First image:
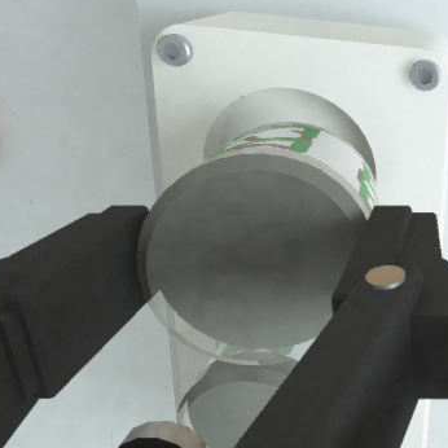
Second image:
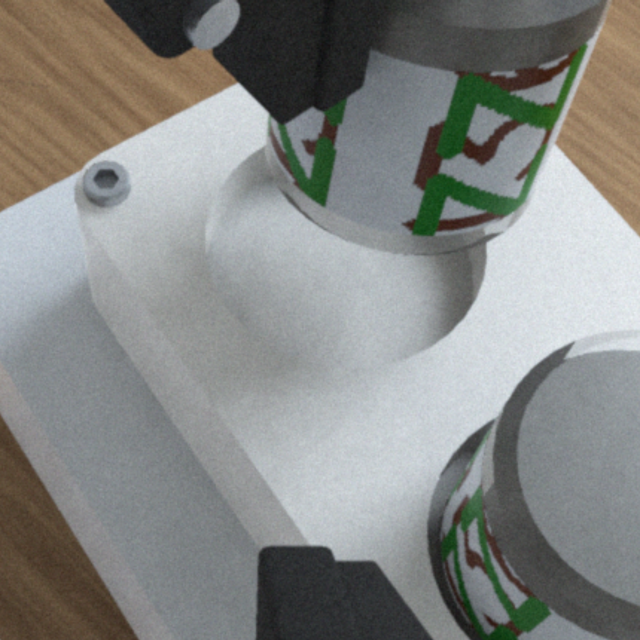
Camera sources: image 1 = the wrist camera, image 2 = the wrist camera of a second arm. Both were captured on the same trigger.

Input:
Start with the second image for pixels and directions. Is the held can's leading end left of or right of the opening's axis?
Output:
right

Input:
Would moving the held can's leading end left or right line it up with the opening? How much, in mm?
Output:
left, 4.3 mm

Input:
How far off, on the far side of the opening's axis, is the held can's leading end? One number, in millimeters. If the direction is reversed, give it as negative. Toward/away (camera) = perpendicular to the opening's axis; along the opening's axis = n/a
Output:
+3.2

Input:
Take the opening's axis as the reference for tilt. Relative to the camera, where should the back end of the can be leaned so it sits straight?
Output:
Toward the camera

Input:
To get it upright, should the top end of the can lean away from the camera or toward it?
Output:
toward

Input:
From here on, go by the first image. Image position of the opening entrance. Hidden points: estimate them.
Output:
(290, 171)

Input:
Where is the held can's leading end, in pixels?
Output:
(294, 202)

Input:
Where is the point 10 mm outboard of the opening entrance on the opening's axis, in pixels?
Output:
(275, 187)

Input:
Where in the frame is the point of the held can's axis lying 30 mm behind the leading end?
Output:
(264, 255)

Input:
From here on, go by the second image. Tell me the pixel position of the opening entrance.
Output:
(345, 241)

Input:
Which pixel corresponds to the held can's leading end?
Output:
(396, 167)

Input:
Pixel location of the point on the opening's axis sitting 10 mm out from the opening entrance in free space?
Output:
(354, 200)

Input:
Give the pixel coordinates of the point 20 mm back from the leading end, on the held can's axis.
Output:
(432, 33)

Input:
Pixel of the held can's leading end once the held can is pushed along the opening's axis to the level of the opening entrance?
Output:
(380, 229)

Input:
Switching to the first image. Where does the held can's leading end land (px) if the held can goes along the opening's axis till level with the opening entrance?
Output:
(313, 177)

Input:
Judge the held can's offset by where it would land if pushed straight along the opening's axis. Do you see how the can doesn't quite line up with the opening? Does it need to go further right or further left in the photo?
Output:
It needs to go further left.

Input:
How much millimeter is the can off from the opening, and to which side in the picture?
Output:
5.2 mm to the right

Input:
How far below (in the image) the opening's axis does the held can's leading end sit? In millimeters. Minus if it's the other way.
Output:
+1.5

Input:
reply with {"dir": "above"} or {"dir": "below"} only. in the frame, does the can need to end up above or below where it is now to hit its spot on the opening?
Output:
{"dir": "above"}
